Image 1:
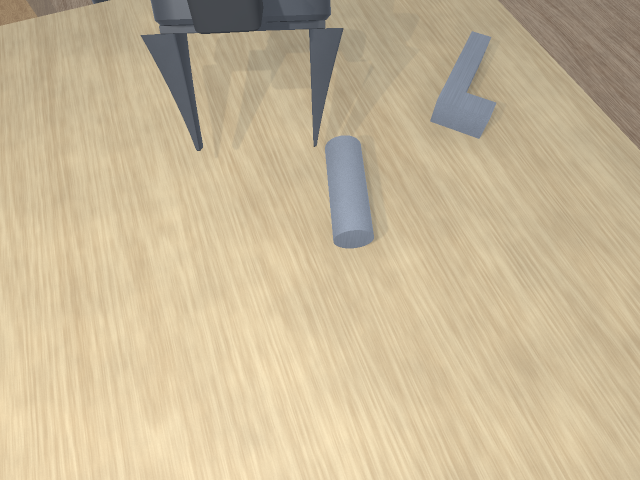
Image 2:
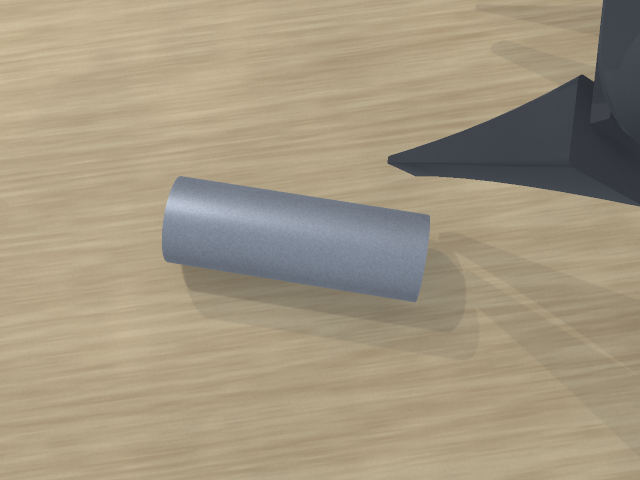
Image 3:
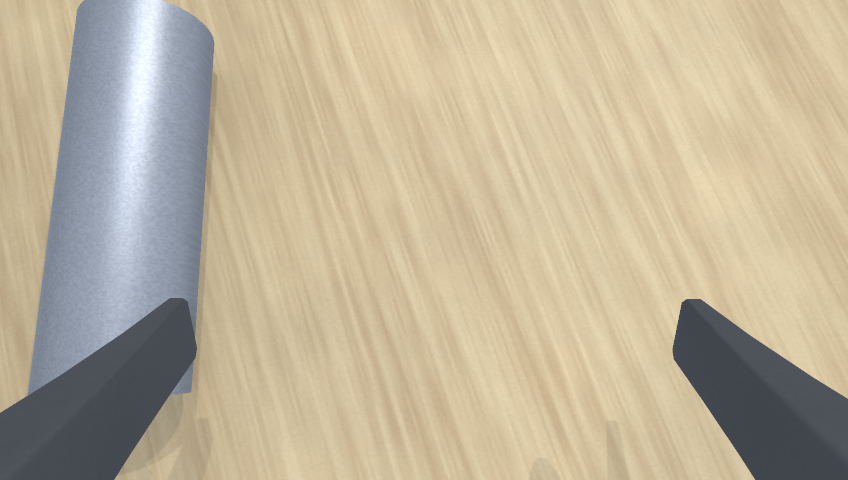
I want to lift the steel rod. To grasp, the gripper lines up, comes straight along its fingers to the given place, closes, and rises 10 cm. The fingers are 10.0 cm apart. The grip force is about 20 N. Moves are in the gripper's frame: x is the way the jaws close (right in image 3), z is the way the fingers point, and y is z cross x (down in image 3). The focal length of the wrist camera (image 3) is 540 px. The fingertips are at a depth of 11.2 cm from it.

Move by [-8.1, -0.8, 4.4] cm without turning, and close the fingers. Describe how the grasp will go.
It's held firmly, and lifts cleanly.
